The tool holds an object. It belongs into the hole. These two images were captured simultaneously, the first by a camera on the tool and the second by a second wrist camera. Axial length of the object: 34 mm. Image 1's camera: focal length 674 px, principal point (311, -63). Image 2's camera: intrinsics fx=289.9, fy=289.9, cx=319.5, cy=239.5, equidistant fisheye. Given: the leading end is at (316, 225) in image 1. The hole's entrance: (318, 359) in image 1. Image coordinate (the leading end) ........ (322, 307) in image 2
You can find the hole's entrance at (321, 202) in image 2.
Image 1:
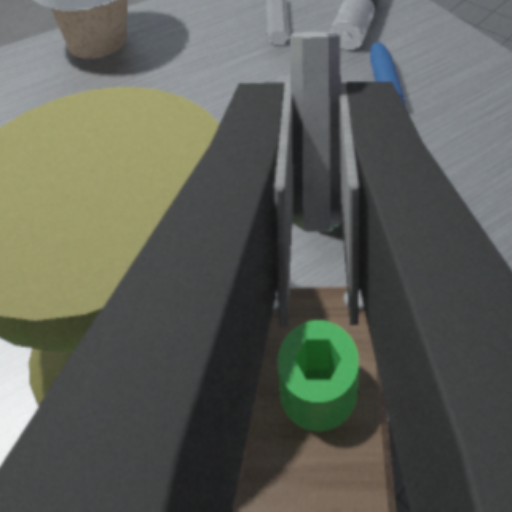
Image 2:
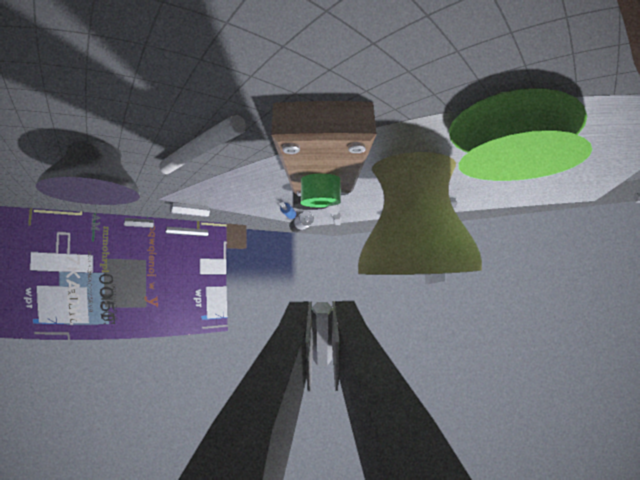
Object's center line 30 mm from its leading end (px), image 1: (315, 57)
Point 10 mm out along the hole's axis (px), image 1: (317, 329)
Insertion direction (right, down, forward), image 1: [0.01, 0.89, 0.45]
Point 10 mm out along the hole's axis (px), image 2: (321, 225)
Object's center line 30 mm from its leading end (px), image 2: (322, 354)
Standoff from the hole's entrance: 44.1 mm
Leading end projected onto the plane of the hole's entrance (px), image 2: (320, 201)
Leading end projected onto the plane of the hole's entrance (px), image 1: (318, 372)

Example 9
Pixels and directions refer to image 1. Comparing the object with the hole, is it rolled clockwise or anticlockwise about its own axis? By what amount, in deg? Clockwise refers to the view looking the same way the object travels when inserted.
0°

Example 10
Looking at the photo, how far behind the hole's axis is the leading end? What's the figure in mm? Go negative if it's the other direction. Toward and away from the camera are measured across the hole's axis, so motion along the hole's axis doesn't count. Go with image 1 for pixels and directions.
-2.8

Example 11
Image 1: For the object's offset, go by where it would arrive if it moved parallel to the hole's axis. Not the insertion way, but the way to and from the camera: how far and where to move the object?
2.8 mm farther from the camera

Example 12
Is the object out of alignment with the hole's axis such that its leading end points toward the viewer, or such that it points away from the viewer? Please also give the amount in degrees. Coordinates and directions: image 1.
Toward, 32°

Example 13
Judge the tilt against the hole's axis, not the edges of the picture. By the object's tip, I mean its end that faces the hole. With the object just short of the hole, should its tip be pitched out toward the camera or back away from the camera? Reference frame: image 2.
Back away from the camera

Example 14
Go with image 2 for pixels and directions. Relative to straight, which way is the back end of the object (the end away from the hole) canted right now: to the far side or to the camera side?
Far side
